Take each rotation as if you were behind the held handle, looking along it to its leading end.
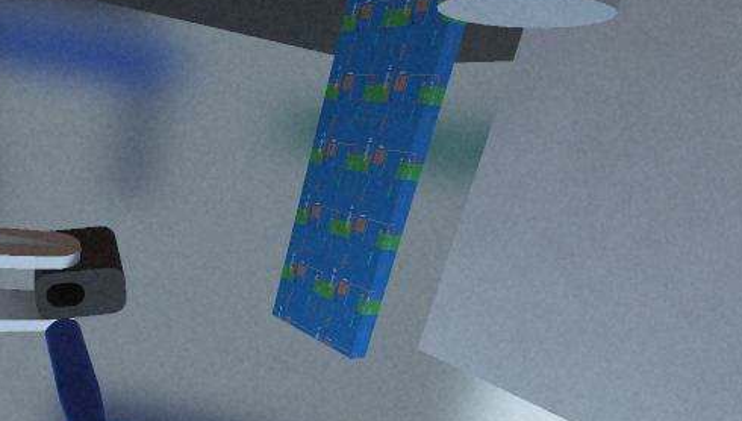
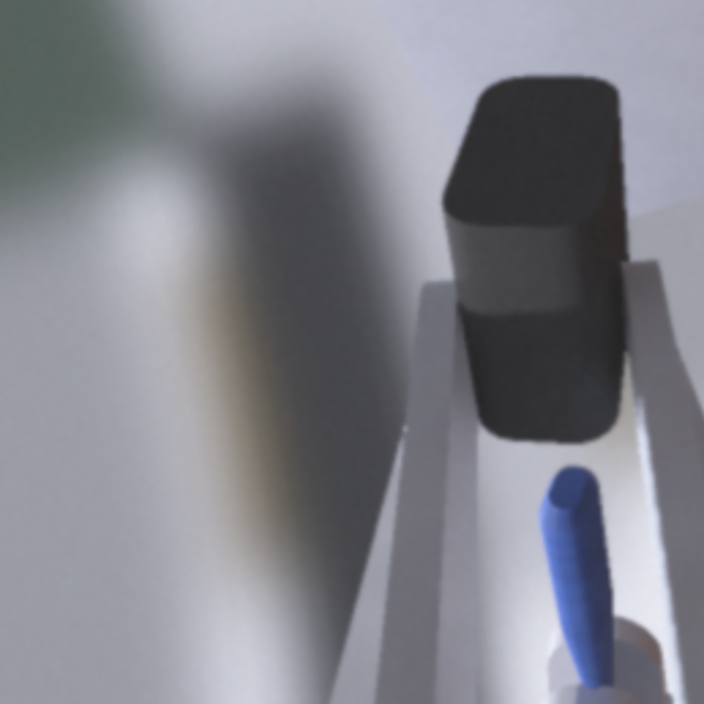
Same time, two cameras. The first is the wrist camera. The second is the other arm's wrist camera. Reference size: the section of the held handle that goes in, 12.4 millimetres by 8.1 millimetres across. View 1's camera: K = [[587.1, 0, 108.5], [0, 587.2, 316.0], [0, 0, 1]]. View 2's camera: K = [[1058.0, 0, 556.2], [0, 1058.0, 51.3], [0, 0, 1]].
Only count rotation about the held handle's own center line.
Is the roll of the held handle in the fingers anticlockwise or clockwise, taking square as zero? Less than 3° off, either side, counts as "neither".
Anticlockwise
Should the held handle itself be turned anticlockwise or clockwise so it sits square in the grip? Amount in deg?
14° clockwise
